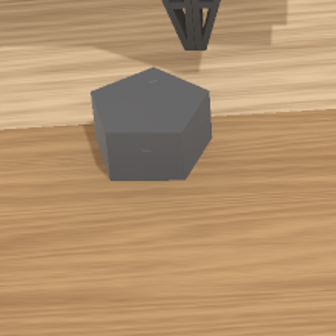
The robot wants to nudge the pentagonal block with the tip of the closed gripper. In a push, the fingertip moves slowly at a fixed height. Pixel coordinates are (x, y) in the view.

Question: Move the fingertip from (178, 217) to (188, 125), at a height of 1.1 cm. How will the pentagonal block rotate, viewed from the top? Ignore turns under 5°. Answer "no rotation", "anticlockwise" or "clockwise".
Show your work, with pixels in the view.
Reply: In the view, it goes mostly up.
The center of mass is at (150, 126).
The push's line passes right of the center of mass.
Pushing up, right of the center of mass, turns it counterclockwise.
Answer: anticlockwise
